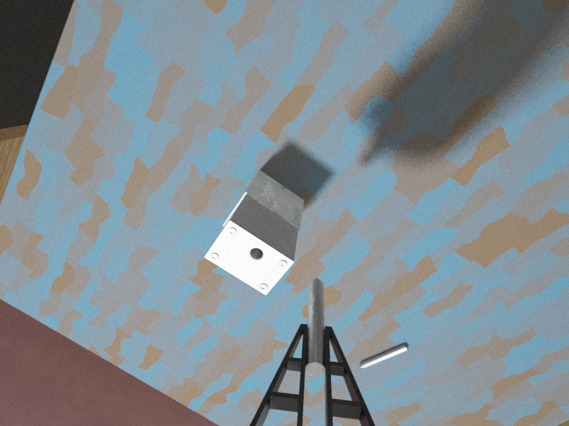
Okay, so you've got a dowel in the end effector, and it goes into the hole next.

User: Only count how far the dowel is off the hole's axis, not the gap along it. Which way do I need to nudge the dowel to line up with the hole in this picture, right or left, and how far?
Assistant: Left, 42.0 mm
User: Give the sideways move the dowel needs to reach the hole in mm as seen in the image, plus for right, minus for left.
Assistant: -42.0 mm
